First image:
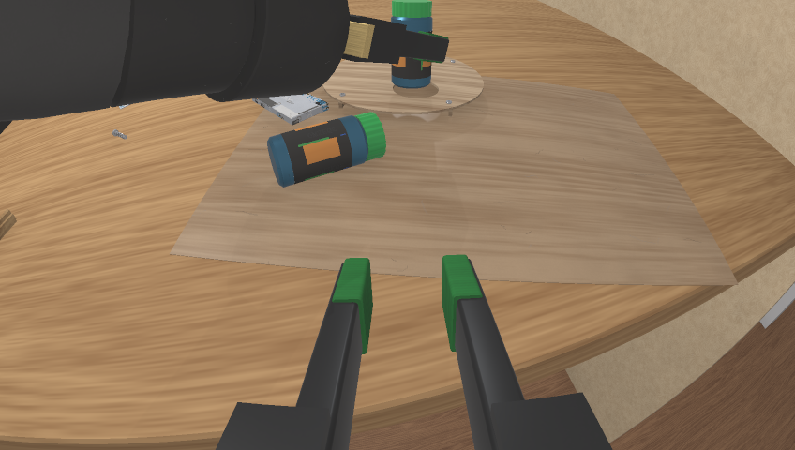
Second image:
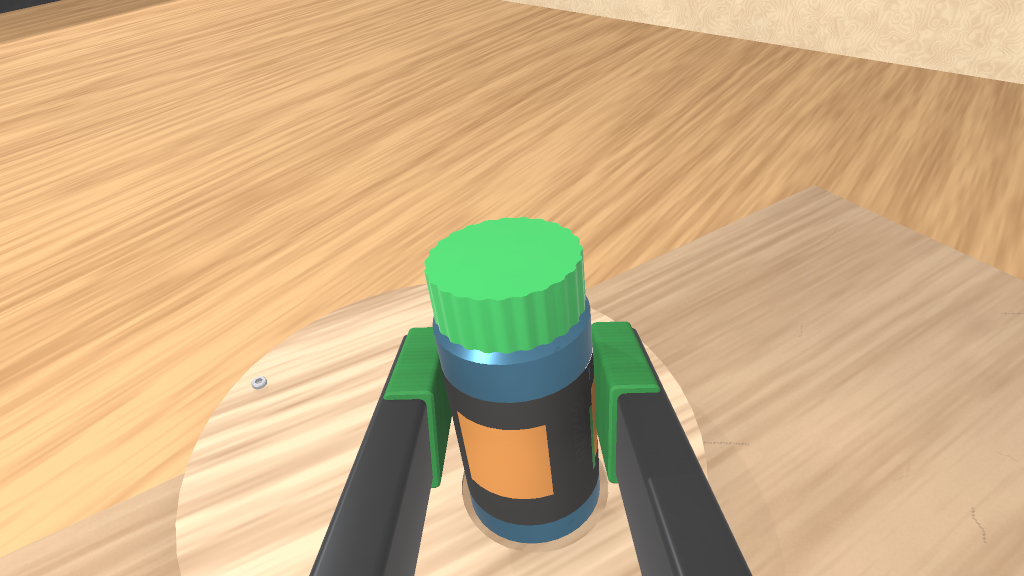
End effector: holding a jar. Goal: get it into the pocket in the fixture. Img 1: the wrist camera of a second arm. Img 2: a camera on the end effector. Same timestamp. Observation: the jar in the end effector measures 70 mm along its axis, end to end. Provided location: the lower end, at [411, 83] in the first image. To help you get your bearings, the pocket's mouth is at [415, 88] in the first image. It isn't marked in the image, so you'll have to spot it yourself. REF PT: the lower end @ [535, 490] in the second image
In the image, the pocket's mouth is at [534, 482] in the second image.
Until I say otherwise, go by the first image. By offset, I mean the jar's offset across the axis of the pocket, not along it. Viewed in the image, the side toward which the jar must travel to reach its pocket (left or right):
Right
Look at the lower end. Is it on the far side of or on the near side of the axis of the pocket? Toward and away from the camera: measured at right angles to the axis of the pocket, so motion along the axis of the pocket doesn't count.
Near side
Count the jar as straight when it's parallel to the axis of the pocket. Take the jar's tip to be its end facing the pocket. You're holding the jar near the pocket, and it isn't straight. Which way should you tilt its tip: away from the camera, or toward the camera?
away
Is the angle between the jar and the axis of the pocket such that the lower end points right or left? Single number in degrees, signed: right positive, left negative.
+1
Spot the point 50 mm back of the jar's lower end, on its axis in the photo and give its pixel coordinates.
[411, 25]
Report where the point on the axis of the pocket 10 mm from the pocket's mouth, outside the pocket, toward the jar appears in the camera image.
[416, 77]
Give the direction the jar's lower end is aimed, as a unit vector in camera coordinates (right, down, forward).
[0.00, 0.80, 0.60]
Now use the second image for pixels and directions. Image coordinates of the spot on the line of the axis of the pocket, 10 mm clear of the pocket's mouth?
[534, 459]
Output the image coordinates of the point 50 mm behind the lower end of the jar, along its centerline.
[514, 336]
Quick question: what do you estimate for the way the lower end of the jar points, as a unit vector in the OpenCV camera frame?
[0.12, 0.84, 0.53]
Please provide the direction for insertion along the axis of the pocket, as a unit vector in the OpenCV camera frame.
[0.04, 0.79, 0.61]
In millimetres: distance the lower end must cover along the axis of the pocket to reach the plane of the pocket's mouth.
6.8 mm
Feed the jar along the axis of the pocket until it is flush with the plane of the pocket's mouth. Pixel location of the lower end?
[535, 505]
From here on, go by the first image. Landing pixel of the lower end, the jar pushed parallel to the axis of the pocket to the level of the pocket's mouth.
[411, 90]
